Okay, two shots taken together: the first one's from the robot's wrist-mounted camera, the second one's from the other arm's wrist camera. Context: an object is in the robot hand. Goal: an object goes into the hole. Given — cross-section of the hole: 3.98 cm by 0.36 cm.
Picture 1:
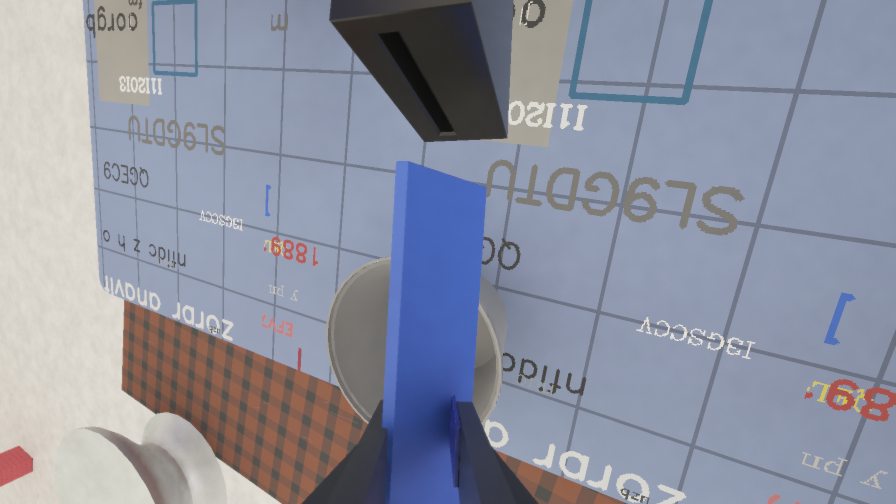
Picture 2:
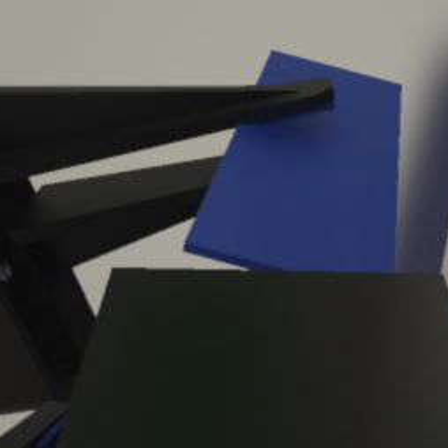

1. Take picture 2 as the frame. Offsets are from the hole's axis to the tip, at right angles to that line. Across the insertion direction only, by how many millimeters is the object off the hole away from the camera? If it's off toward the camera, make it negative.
+6 mm

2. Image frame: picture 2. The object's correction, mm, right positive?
-2 mm

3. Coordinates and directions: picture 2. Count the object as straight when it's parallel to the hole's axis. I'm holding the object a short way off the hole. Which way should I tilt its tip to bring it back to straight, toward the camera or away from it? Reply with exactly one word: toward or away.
toward

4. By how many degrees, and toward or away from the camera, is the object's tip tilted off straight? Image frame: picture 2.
2 degrees, away from the camera.

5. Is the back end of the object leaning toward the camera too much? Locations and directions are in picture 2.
Yes

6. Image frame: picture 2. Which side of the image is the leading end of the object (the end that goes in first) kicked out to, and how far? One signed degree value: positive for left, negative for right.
10°

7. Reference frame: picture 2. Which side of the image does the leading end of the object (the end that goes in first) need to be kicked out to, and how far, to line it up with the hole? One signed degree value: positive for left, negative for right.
-10°

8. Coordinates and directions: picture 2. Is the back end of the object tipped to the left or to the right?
right
